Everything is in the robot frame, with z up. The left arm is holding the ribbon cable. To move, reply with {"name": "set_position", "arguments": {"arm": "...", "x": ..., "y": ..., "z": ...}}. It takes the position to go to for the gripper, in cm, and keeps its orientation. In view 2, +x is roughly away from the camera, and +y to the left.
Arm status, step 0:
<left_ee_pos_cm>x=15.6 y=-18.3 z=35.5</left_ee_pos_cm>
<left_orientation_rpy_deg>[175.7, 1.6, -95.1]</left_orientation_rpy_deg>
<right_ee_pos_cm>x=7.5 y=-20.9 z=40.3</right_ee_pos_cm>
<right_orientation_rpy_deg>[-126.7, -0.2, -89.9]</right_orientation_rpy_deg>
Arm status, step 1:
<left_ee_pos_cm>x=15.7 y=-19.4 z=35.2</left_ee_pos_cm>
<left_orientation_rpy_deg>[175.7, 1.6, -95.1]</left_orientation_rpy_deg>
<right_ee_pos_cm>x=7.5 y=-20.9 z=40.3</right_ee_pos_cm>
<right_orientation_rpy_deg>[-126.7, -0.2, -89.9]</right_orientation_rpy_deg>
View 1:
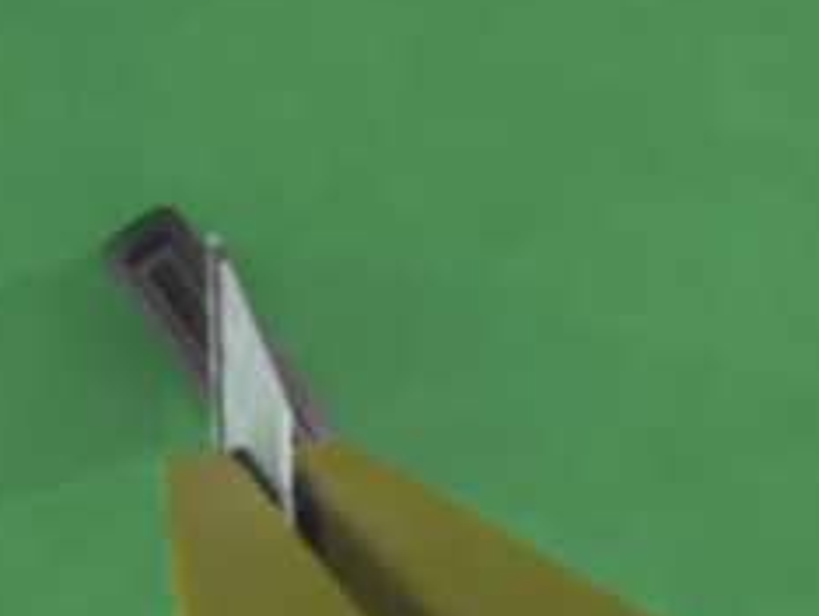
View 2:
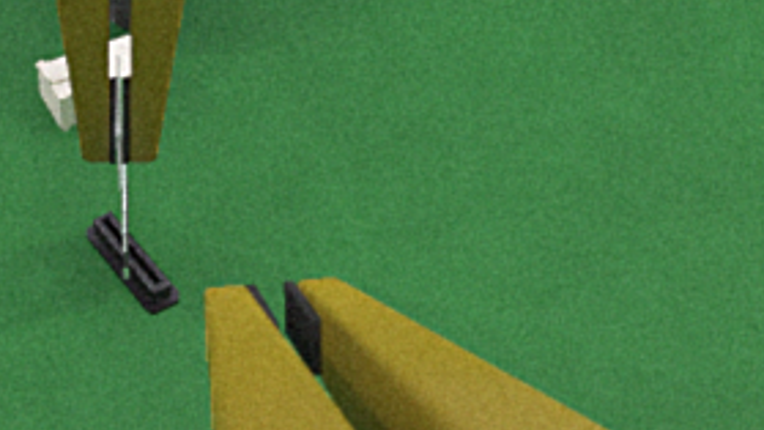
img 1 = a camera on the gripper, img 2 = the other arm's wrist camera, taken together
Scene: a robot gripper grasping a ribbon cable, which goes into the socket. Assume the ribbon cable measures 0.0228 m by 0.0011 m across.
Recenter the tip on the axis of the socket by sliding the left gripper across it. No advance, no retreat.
{"name": "set_position", "arguments": {"arm": "left", "x": 15.5, "y": -19.5, "z": 35.2}}

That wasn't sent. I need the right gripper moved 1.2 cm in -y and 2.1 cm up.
{"name": "set_position", "arguments": {"arm": "right", "x": 7.5, "y": -22.1, "z": 42.4}}

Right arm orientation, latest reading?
[-126.7, -0.2, -89.9]
